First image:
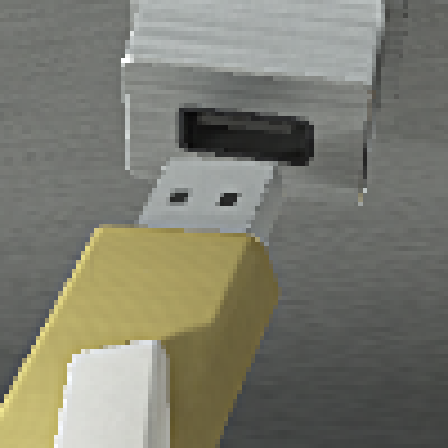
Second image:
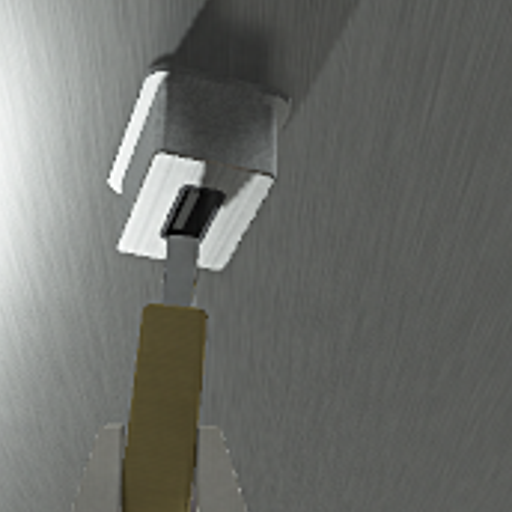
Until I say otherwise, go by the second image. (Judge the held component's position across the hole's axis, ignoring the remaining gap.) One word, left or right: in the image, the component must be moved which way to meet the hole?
right
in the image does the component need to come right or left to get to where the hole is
right
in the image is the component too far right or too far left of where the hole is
too far left
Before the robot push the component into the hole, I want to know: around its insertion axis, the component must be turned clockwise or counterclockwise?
Clockwise
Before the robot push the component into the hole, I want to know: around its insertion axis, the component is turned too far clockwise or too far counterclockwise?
Too far counterclockwise
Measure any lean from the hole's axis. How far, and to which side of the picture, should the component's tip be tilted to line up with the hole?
3° to the left
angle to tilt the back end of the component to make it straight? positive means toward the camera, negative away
+9°
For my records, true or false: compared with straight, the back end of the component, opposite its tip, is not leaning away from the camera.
False
